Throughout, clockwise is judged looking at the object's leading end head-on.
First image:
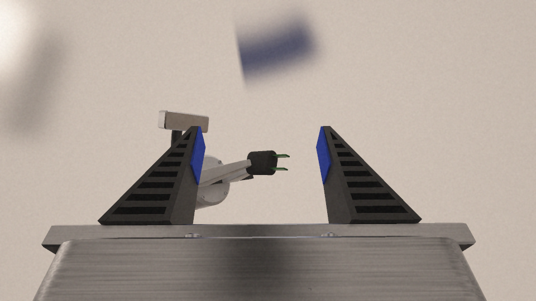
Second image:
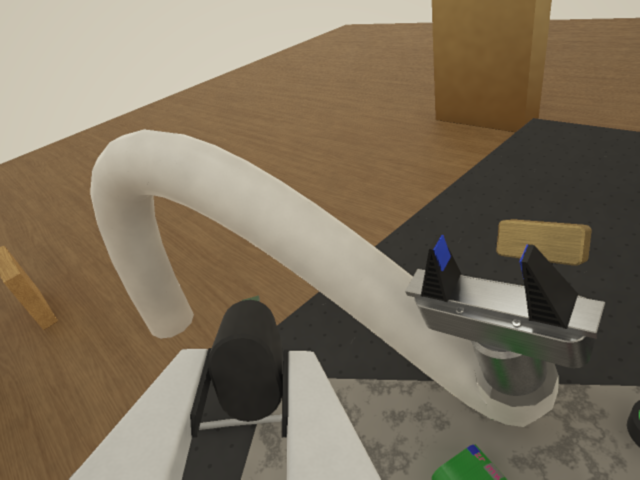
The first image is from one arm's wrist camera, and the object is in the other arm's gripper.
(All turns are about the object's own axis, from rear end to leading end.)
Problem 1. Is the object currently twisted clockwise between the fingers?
Yes

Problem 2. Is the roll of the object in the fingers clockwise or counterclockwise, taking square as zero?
Clockwise
